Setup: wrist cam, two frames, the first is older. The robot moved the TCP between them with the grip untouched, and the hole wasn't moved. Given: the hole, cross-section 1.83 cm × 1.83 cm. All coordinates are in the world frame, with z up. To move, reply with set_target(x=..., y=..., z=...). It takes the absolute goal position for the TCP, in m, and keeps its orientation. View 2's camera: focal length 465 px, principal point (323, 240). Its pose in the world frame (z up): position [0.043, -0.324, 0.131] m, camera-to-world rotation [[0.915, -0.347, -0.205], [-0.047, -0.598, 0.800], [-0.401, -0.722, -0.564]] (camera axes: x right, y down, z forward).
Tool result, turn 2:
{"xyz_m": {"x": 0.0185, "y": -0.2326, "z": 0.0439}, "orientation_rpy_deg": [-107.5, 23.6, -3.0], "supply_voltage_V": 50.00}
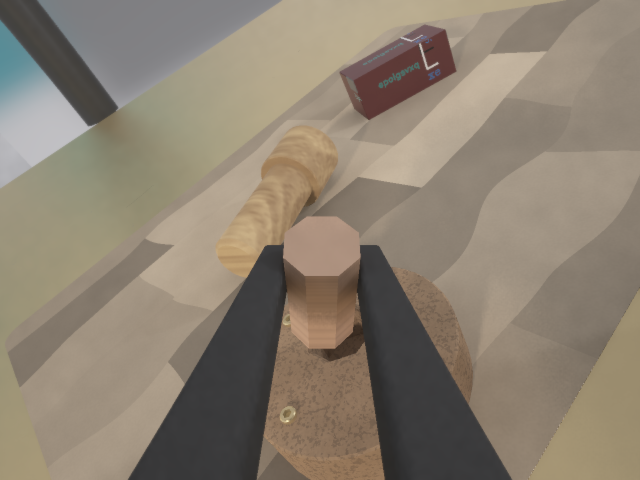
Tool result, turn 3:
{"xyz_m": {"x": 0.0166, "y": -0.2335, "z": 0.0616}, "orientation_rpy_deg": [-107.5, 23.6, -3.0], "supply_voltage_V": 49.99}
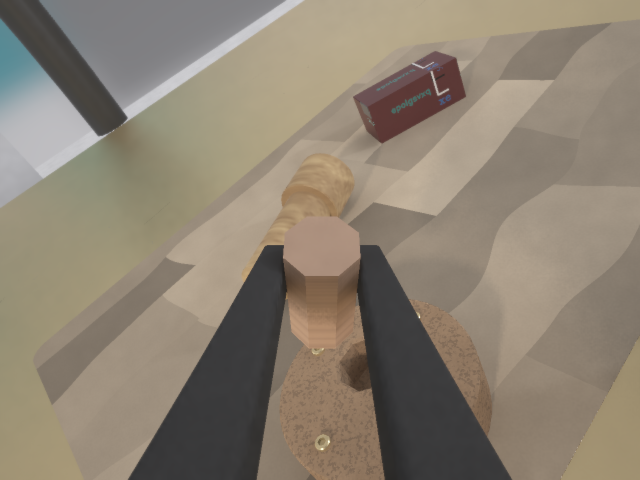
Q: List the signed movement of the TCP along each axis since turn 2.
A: {"x": -0.0019, "y": -0.0009, "z": 0.0177}
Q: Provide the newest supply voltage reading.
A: 49.99 V
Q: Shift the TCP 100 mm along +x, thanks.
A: set_target(x=0.1166, y=-0.2335, z=0.0616)
